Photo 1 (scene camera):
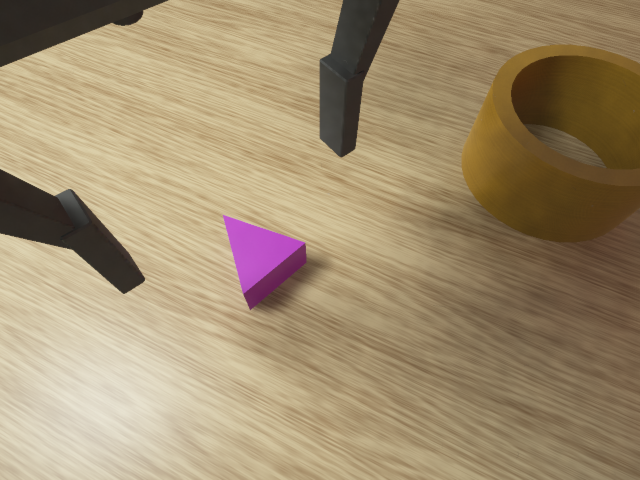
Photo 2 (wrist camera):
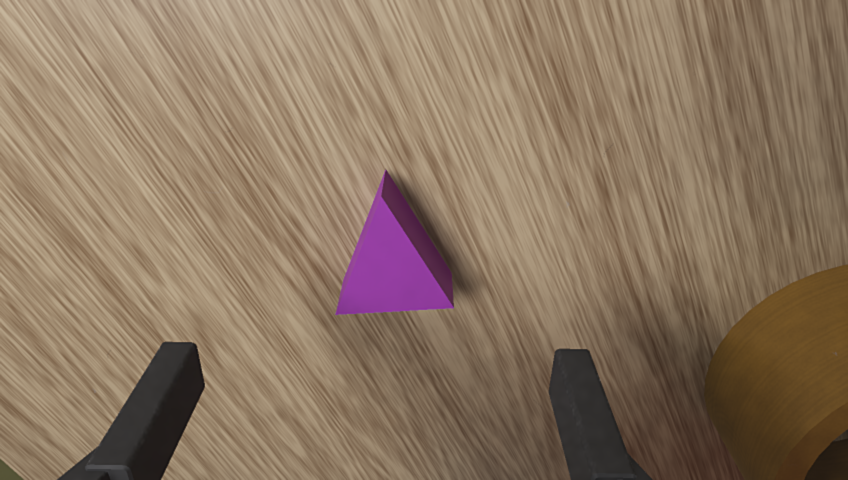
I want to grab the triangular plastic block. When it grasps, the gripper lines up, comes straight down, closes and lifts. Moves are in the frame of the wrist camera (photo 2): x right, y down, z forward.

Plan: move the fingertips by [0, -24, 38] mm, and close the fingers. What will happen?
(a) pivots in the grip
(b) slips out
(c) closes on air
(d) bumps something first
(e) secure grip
e

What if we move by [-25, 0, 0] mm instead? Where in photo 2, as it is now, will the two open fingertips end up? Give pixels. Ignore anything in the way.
[94, 365] and [444, 371]

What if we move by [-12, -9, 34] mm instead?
[202, 309] and [484, 314]

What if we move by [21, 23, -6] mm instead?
[285, 473] and [649, 479]

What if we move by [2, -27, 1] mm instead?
[210, 251] and [557, 257]

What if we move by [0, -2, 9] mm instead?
[215, 349] and [543, 355]
